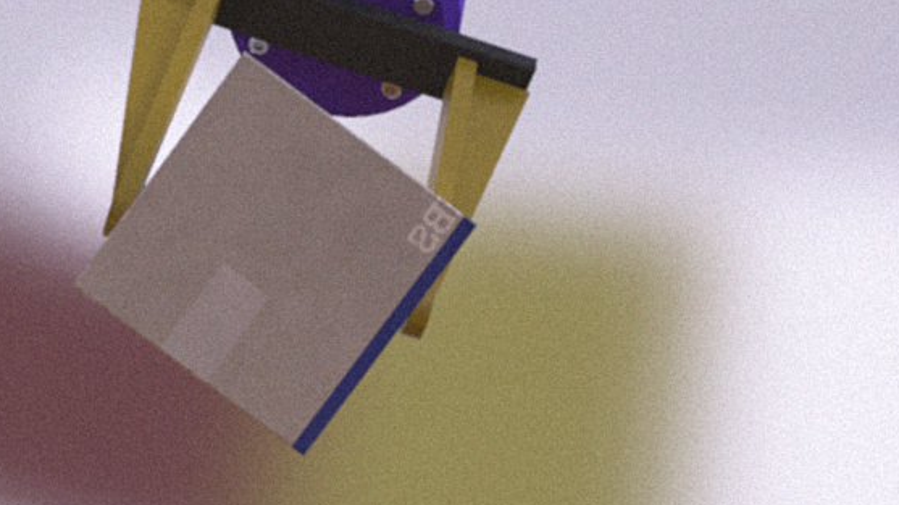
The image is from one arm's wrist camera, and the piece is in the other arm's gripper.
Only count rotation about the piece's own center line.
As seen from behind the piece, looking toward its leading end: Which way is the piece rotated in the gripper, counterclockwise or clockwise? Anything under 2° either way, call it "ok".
counterclockwise
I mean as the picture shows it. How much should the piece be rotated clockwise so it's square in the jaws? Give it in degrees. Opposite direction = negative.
-18.3
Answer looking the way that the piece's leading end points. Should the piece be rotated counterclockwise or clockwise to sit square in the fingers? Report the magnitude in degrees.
clockwise, 18.3°
